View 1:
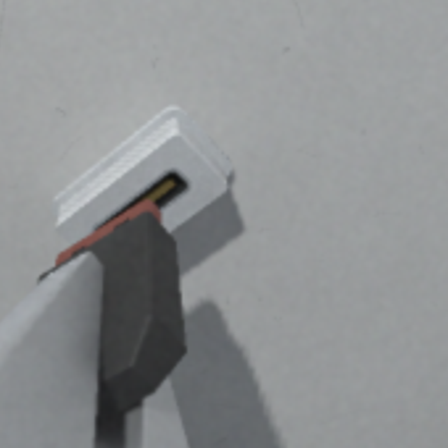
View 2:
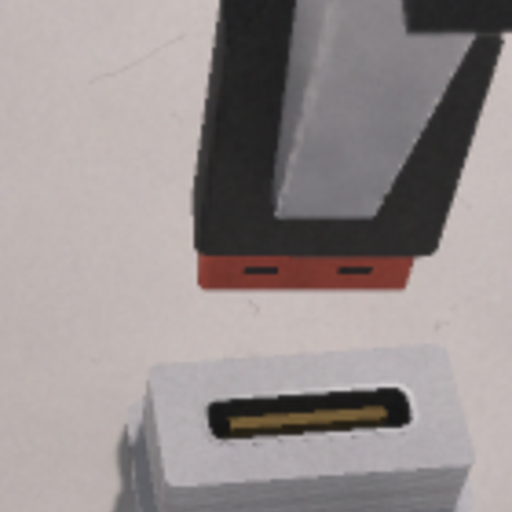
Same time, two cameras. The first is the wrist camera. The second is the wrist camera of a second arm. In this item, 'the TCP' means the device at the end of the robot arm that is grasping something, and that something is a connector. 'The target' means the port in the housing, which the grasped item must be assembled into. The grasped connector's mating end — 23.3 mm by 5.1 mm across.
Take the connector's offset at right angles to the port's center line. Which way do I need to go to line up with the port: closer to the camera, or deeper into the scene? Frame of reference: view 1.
Deeper into the scene.

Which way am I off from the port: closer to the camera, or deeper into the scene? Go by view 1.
Closer to the camera.

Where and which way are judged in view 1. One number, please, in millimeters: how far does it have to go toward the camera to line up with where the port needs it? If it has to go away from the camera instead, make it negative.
-3.6 mm

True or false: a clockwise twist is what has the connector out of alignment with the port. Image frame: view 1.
True

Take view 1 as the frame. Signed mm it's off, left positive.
6.6 mm

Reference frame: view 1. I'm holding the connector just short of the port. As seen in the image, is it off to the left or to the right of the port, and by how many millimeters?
To the left, 6.6 mm

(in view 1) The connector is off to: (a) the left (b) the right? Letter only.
a
